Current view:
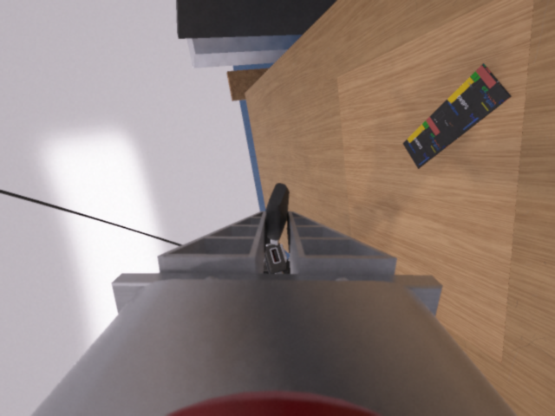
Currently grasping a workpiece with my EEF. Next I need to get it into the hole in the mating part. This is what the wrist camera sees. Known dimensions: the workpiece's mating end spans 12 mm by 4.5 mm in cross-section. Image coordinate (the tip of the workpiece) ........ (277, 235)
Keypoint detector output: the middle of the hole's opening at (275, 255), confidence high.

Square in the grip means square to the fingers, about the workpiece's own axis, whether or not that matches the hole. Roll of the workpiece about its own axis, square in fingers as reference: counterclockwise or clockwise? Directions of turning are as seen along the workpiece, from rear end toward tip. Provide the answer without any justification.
clockwise
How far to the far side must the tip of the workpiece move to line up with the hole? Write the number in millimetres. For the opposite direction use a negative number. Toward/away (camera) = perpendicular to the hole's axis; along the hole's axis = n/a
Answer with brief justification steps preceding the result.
Tip at (277, 235), hole at (275, 255)
Gap along the axis ≈ 69.5 mm
Pushed straight in, it lands at (277, 270)
Its miss has a component of 14.6 px to the near side
Scale that way ≈ 1.14 px/mm
Offset = 14.6 / 1.14 = 12.8 mm
=> 12.8
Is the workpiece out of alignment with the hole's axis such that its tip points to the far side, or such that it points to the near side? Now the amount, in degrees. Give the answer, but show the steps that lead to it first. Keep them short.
If it were straight, the workpiece would be seen about 24° from end-on
It's seen about 24° from end-on
Its rear end leans 24 - 24 = 0°
=> 0 deg
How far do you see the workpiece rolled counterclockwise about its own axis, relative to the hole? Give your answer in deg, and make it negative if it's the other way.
-35
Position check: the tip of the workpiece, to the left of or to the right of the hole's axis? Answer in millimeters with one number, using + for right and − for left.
1.5
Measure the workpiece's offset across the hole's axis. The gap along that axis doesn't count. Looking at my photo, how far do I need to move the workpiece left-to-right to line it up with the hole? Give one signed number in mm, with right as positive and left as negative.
-1.5 mm
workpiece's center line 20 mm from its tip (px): (277, 220)
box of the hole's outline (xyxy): [270, 248, 279, 262]
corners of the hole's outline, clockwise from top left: (270, 249), (276, 248), (279, 261), (274, 262)
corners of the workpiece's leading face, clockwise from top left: (277, 226), (284, 228), (277, 245), (270, 243)
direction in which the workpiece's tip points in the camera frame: [0.00, 0.51, 0.86]
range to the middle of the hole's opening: 22.6 cm
